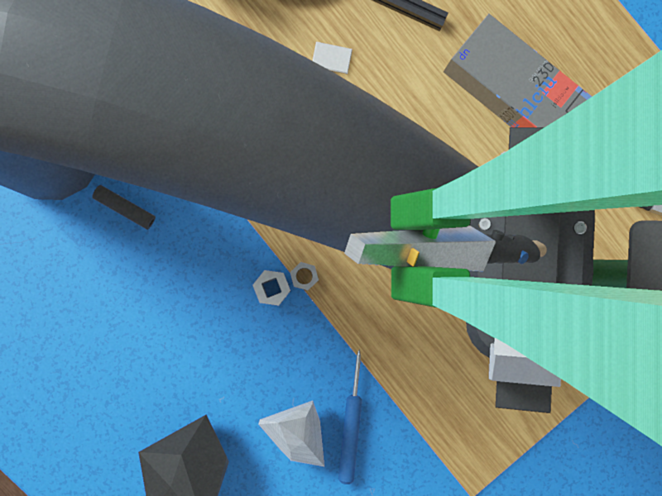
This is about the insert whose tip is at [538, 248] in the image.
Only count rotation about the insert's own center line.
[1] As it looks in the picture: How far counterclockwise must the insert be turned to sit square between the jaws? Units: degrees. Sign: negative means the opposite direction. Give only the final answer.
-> 26.7

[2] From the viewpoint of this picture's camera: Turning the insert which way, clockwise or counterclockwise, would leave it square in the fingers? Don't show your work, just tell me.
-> Counterclockwise

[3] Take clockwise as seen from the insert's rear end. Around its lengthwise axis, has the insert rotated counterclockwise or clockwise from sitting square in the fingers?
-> Clockwise

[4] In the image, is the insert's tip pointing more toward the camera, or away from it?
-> Away
